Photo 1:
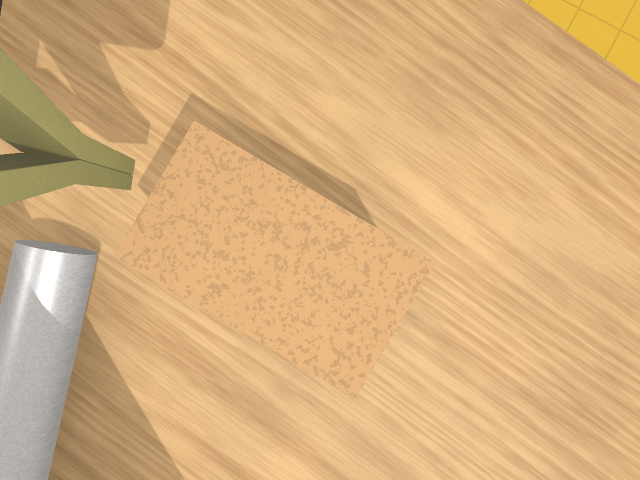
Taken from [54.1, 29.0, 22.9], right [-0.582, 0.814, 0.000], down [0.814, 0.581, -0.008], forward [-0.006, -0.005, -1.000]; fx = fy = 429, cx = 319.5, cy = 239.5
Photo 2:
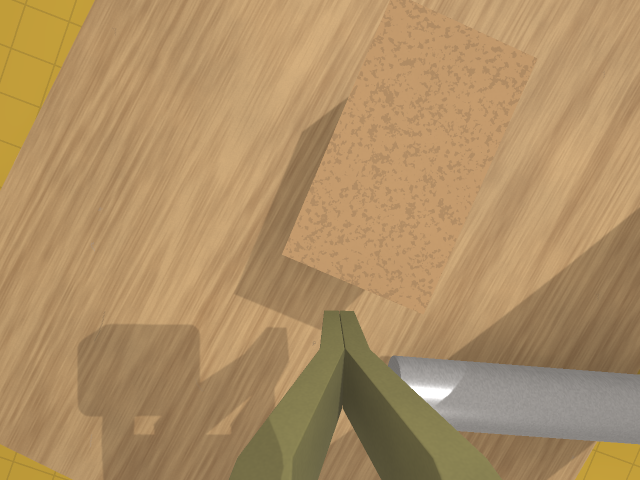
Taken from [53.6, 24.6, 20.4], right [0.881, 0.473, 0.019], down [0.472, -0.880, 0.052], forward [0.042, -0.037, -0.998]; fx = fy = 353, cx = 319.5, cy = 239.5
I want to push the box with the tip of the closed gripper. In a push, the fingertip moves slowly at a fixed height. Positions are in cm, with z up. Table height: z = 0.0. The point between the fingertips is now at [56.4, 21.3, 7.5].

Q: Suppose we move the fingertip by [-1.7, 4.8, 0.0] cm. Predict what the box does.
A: It slides, and turns clockwise by about 10° (seen from above).

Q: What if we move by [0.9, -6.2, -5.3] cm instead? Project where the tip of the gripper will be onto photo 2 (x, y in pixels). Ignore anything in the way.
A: [290, 412]

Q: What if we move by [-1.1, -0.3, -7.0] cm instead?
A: [310, 292]

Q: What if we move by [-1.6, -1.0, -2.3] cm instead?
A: [292, 322]
